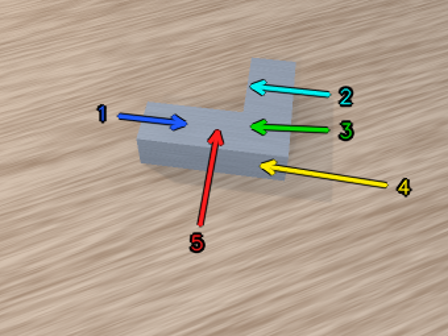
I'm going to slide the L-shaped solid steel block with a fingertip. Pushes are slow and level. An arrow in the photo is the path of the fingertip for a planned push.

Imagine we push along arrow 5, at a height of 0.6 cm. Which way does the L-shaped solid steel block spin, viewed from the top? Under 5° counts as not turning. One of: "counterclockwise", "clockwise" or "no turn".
clockwise
